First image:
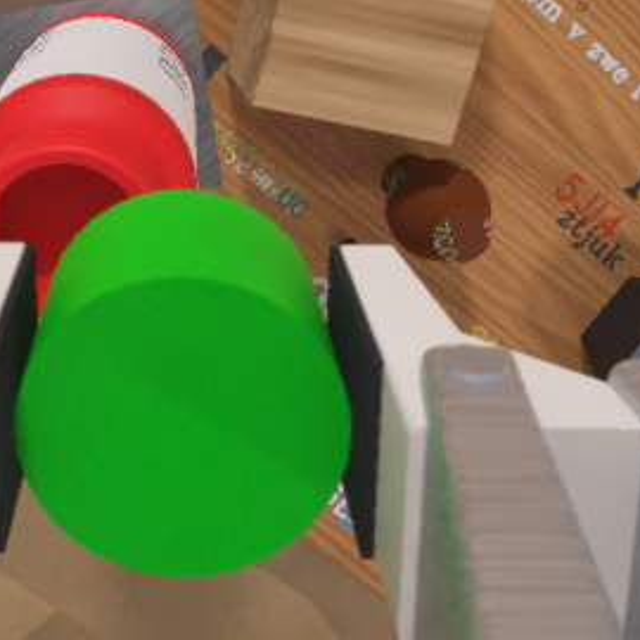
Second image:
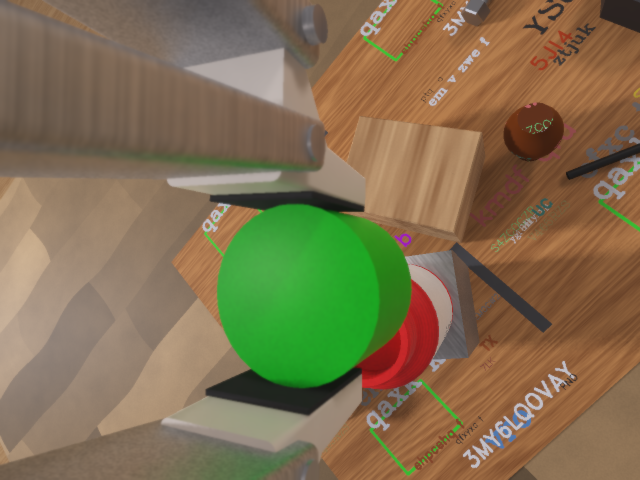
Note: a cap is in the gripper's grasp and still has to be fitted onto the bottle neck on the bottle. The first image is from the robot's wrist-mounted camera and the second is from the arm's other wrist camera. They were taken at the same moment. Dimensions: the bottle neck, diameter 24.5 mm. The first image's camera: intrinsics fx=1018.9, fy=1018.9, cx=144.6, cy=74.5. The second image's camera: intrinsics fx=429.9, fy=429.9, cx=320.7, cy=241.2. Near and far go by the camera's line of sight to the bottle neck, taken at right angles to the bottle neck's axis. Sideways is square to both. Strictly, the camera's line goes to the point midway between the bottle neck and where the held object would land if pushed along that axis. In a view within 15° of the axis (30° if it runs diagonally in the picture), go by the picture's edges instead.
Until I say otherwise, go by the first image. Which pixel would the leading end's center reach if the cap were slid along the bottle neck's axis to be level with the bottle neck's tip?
(181, 246)
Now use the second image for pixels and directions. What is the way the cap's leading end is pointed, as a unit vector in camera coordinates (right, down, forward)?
[0.41, 0.02, 0.91]
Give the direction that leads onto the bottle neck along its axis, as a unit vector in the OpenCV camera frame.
[0.38, 0.02, 0.93]
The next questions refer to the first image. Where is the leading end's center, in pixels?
(181, 316)
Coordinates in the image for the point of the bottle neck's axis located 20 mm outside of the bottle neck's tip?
(44, 314)
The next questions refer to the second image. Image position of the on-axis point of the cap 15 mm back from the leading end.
(310, 291)
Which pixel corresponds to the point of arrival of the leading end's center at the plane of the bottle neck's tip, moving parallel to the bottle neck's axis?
(365, 279)
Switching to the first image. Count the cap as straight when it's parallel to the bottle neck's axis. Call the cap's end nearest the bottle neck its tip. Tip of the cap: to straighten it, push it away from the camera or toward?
Toward
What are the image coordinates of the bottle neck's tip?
(65, 237)
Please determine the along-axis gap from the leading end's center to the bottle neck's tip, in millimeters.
18 mm
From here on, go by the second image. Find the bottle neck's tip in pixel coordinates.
(360, 338)
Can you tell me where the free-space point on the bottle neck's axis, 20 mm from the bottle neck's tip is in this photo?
(332, 357)
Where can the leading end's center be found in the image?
(341, 285)
